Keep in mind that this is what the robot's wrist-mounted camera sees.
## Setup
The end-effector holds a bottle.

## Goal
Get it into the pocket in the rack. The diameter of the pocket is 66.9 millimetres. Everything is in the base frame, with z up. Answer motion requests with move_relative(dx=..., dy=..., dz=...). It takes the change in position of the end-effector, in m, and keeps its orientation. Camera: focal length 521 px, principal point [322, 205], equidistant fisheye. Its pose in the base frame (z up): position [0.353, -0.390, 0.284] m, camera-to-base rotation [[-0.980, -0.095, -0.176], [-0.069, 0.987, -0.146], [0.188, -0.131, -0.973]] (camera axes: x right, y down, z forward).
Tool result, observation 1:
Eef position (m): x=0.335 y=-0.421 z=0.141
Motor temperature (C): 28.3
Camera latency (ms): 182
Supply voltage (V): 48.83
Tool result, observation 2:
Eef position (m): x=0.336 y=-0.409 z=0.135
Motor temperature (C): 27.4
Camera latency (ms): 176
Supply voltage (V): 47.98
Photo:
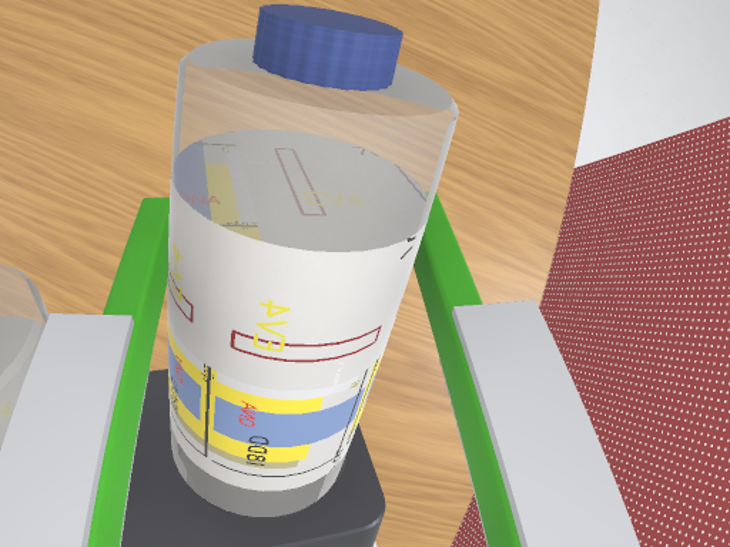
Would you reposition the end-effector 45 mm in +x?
move_relative(dx=0.045, dy=0.000, dz=0.000)

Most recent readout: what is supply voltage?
47.98 V

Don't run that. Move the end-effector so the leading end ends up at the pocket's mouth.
move_relative(dx=-0.003, dy=0.003, dz=-0.011)
